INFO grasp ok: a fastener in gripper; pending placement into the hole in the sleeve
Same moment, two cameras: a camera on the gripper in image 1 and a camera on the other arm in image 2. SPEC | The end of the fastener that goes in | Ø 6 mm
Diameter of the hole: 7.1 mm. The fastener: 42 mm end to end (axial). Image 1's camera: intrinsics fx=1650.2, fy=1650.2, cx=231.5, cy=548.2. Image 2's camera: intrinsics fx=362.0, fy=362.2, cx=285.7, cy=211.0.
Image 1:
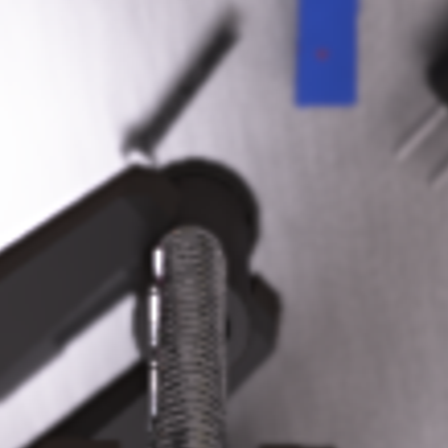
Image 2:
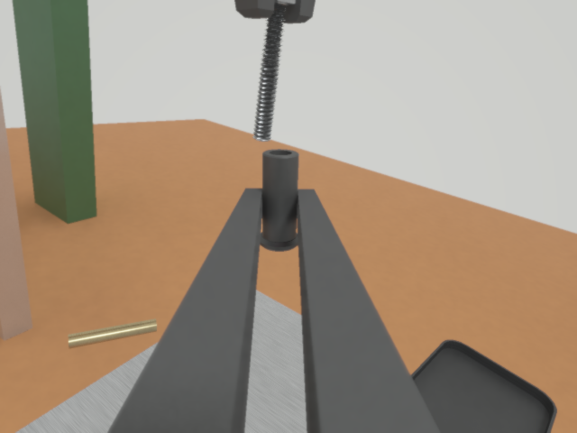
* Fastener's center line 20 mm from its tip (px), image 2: (269, 72)
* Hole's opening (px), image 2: (280, 152)
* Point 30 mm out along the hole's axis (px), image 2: (282, 45)
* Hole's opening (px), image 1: (192, 328)
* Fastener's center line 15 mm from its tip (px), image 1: (189, 345)

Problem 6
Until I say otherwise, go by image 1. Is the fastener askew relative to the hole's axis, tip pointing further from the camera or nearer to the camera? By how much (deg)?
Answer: 9.1° nearer
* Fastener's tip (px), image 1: (190, 255)
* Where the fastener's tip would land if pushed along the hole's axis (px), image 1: (190, 243)

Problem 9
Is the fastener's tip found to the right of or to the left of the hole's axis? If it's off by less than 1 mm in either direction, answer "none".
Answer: none
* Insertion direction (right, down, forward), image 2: [-0.02, 0.93, 0.37]

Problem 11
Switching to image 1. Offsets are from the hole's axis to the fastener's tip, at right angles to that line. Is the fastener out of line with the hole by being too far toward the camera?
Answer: Yes
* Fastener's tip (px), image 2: (261, 138)
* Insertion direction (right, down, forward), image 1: [-0.01, -0.50, 0.86]
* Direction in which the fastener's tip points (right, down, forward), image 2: [-0.14, 0.88, 0.46]
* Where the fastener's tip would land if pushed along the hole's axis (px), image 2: (261, 148)
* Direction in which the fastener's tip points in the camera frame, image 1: [-0.01, -0.63, 0.77]

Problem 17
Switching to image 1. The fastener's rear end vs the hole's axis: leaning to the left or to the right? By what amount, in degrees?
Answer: 0.6° right

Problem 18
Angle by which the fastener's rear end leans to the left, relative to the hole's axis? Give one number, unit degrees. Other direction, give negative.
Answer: -0.6
